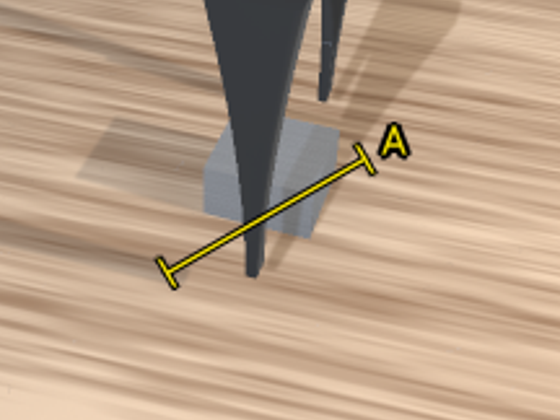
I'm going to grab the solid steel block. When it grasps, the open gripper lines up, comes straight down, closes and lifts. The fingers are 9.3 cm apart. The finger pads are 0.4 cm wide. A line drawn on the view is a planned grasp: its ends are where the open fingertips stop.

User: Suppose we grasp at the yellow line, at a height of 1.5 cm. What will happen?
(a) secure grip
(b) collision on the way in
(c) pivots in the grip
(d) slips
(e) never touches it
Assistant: d
